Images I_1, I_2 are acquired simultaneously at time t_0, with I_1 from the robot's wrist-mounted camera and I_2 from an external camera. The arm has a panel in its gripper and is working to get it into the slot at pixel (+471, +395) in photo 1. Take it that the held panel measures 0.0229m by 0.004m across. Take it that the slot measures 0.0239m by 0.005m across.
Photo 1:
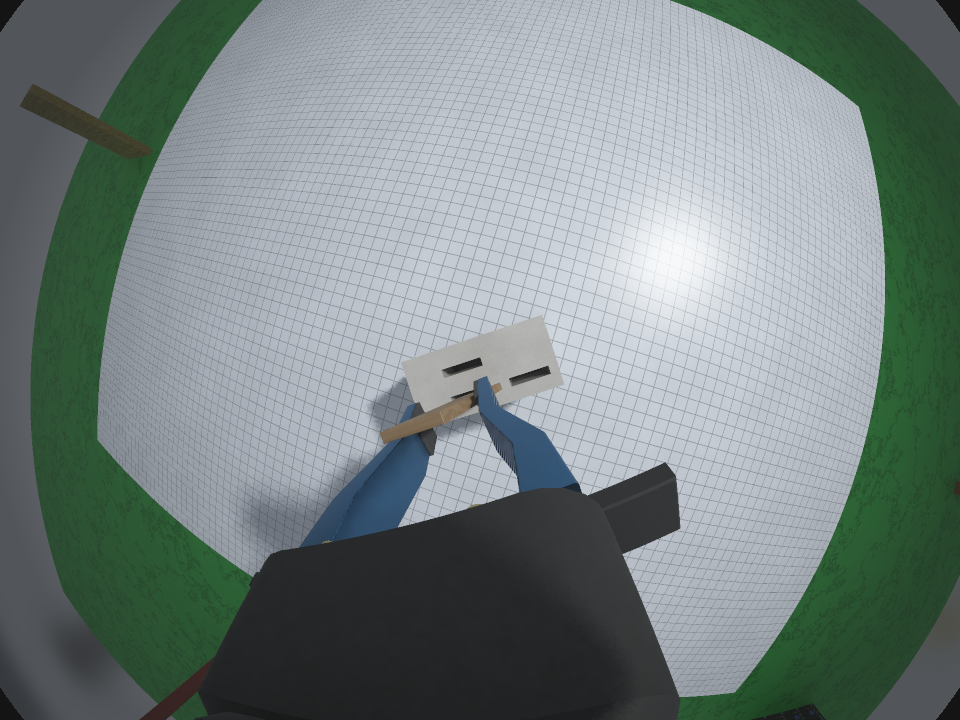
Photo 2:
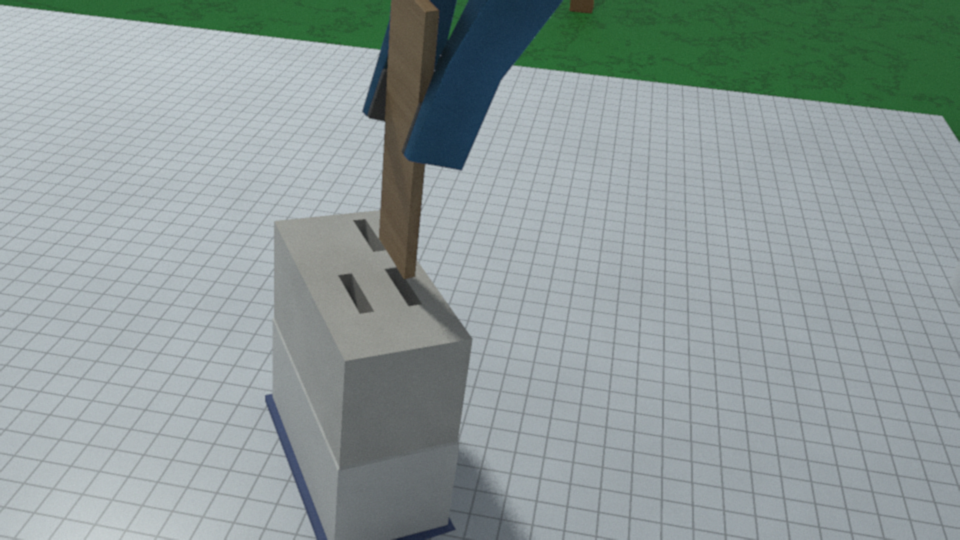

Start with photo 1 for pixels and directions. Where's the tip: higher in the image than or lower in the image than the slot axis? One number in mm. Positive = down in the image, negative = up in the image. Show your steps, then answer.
Tip at (482,392), slot at (471,395)
Gap along the axis ≈ 6.9 mm
Pushed straight in, it lands at (483,391)
Its miss has a component of 4.2 px up in the image
Scale that way ≈ 1.71 px/mm
Offset = 4.2 / 1.71 = 2.5 mm
Answer: -2.5
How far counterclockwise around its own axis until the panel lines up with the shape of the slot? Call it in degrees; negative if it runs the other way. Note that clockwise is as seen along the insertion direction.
-3
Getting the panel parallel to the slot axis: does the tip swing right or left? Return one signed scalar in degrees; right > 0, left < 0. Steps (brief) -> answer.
Tip at (482,392)
50 mm back along its center line: (454,406)
If it were straight, that would be at (472,409)
The difference has a component of 18.0 px left
At about 2.34 px/mm, that's 18.0 / 2.34 = 7.7 mm
Its back end leans asin(7.7 / 50) = 9° that way, so its tip points right
Answer: -9
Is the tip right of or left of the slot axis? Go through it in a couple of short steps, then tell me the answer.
Tip at (482,392), slot at (471,395)
Gap along the axis ≈ 6.9 mm
Pushed straight in, it lands at (483,391)
Its miss has a component of 12.2 px right
Scale that way ≈ 1.72 px/mm
Offset = 12.2 / 1.72 = 7.1 mm
Answer: right
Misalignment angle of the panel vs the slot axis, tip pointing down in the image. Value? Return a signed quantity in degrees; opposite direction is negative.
+1
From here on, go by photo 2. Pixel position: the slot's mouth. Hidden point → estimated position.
(402,286)
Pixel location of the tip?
(396,257)
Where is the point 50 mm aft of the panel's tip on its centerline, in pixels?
(405,132)
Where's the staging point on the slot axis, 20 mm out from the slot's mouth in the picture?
(407,235)
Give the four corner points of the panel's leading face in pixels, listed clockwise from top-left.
(378,238), (389,236), (415,277), (404,279)
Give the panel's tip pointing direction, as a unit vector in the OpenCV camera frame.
[-0.11, 0.75, 0.65]
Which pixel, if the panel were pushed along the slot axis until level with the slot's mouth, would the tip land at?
(395,274)
